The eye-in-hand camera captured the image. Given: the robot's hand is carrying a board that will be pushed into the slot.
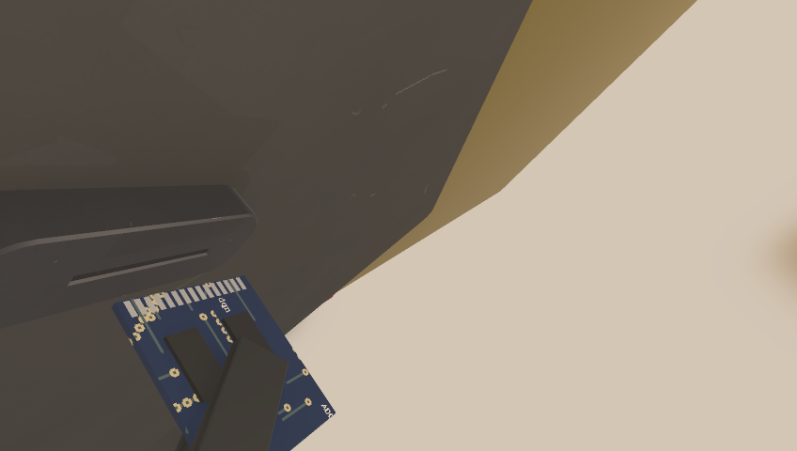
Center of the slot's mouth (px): (152, 263)
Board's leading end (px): (187, 288)
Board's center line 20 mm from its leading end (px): (235, 364)
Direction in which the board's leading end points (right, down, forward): [-0.61, -0.76, 0.23]
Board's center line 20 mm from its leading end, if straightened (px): (242, 360)
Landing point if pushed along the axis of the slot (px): (163, 256)

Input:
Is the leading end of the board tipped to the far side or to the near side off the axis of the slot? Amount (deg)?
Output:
Far side, 2°

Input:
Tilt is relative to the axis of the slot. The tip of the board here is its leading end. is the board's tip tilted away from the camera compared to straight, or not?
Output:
yes

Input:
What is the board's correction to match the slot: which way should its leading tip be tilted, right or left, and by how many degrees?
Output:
Left, 4 degrees

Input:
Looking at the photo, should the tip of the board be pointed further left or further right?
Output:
It should be pointed further left.

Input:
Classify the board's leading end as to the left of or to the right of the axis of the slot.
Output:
Right

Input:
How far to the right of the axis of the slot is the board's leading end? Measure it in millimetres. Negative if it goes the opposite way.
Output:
3
